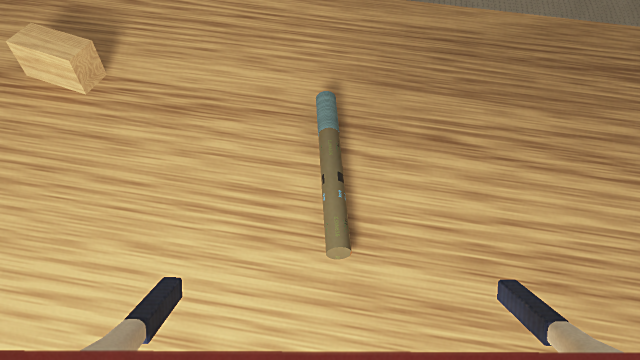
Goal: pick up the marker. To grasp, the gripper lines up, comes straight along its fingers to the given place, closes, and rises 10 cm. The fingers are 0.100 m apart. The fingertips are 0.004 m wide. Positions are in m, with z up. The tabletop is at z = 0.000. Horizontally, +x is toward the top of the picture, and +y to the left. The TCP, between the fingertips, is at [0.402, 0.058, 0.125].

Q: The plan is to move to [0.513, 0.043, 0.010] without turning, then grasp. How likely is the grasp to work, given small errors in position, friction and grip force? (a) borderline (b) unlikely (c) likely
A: a

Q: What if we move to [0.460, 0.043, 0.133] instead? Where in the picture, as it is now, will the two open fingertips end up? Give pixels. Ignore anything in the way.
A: [245, 135] and [506, 139]

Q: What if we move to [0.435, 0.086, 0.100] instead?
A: [141, 236] and [388, 239]

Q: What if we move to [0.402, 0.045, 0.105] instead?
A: [230, 312] and [512, 313]

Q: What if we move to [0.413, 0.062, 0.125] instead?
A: [174, 255] and [474, 257]

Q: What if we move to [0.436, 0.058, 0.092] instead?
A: [214, 243] and [451, 245]

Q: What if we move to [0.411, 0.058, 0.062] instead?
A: [215, 328] and [443, 329]
